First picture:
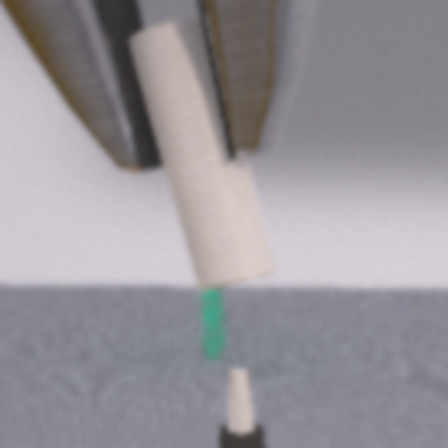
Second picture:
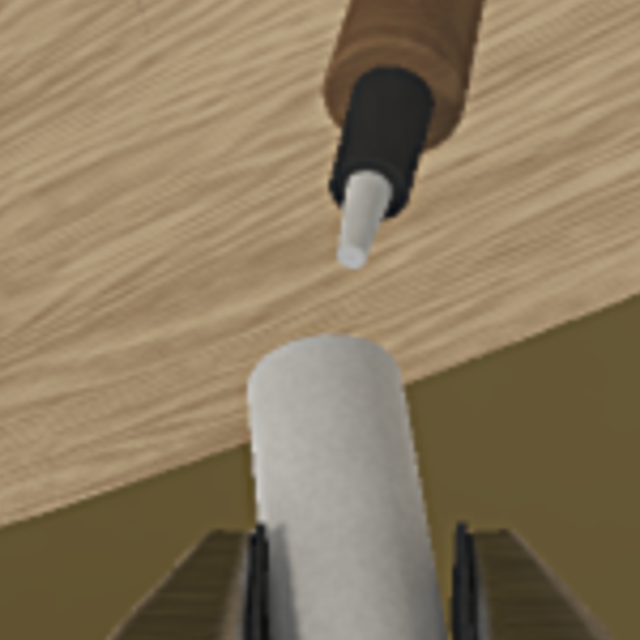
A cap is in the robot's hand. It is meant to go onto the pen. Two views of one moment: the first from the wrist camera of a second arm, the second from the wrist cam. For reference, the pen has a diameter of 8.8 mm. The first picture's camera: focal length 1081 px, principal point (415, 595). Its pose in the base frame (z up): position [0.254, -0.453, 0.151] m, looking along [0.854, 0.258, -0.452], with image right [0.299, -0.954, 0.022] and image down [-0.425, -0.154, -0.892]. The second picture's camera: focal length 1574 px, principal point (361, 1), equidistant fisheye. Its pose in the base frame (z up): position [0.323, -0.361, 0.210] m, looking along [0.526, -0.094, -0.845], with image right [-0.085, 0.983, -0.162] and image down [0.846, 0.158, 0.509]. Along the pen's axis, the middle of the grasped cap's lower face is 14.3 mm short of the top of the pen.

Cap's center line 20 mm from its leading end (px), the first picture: (203, 154)
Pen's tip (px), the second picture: (351, 257)
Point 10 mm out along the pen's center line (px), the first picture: (235, 311)
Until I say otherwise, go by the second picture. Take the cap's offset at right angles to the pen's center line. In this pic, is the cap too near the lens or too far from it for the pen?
Too far
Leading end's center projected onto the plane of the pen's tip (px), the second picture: (352, 274)
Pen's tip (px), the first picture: (238, 370)
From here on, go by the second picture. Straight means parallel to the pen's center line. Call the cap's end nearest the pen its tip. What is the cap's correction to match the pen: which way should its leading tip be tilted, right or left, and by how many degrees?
Right, 17 degrees
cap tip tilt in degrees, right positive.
-17
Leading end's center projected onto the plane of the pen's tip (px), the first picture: (242, 367)
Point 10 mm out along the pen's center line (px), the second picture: (332, 330)
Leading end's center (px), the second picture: (324, 382)
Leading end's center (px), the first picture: (238, 281)
